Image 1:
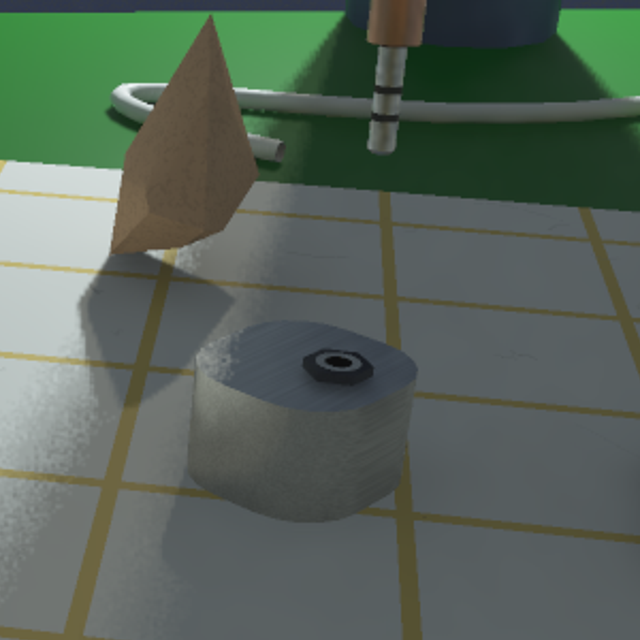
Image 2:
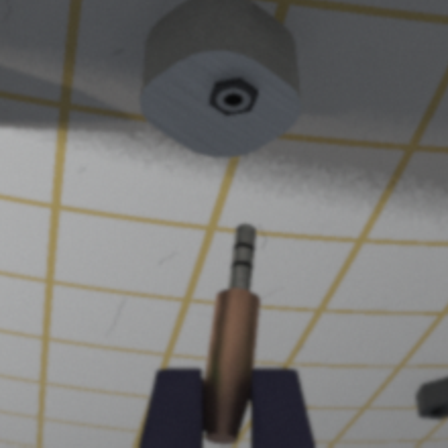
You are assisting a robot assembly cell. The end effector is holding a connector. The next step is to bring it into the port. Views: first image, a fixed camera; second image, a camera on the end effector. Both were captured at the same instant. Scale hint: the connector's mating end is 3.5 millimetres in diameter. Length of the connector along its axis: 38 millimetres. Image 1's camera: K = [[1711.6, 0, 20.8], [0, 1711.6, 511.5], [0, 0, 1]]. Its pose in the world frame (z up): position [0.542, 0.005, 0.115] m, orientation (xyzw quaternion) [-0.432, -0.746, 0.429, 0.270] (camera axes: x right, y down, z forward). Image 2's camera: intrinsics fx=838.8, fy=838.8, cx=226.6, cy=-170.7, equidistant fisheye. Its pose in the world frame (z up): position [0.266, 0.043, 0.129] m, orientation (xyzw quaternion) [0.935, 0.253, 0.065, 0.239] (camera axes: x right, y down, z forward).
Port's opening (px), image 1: (338, 362)
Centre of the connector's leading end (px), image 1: (380, 152)
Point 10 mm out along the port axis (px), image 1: (347, 295)
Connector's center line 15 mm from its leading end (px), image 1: (394, 34)
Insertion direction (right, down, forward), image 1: [-0.03, 0.87, 0.49]
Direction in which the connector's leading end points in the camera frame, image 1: [-0.04, 0.92, 0.39]
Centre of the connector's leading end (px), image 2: (246, 227)
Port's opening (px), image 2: (233, 99)
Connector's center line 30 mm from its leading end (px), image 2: (227, 390)
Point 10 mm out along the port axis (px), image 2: (233, 139)
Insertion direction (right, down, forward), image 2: [0.00, -0.48, 0.88]
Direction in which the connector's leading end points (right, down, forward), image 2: [0.11, -0.47, 0.88]
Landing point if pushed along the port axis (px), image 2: (243, 94)
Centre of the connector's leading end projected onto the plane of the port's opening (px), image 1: (351, 368)

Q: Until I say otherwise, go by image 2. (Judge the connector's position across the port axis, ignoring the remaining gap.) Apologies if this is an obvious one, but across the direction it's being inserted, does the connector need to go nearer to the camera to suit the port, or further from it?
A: further

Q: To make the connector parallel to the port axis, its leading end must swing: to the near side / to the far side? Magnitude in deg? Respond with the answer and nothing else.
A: Near side, 1 deg

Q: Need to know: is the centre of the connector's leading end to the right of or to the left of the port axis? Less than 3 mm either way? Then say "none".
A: none

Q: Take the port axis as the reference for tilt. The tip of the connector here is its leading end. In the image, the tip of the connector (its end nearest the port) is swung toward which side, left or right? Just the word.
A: right
